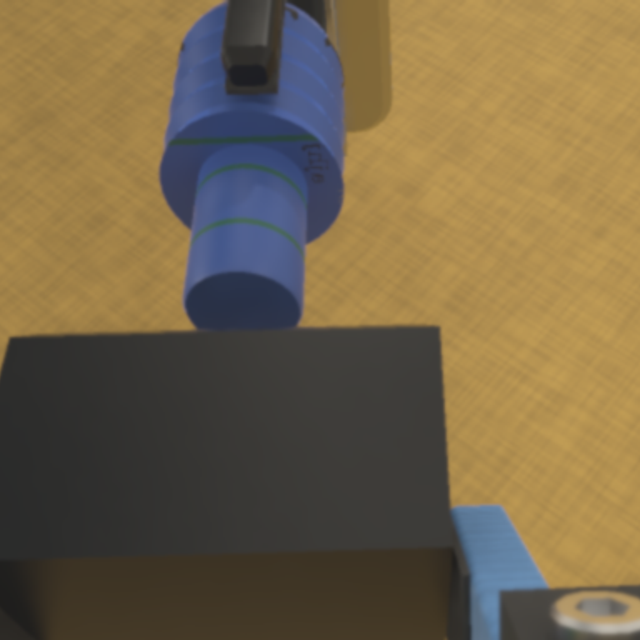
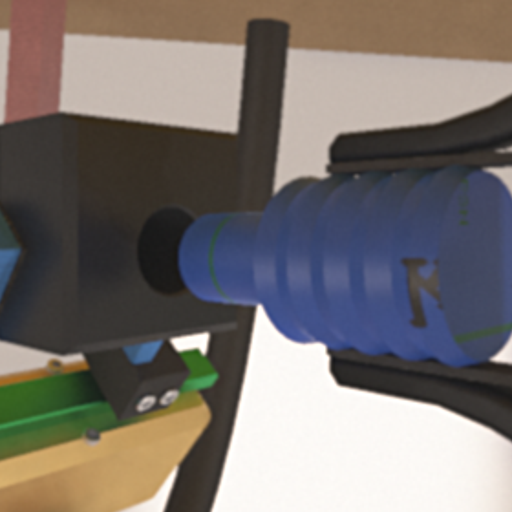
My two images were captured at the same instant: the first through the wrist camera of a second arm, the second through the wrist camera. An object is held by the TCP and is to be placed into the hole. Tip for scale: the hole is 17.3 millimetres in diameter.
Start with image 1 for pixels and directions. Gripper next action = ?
Move the object 4.6 mm right. Then guide it straight in.
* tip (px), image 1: (243, 311)
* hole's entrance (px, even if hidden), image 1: (273, 412)
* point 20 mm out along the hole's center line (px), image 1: (281, 287)
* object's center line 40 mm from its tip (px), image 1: (259, 114)
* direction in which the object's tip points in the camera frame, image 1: [0.05, 0.84, -0.54]
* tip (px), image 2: (210, 257)
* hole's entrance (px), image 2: (173, 250)
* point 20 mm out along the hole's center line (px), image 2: (246, 253)
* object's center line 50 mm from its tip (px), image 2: (475, 265)
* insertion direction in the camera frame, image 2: [-0.72, 0.00, 0.70]
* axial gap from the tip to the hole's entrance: 15.5 mm
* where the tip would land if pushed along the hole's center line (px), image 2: (155, 254)
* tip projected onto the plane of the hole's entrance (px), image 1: (233, 411)
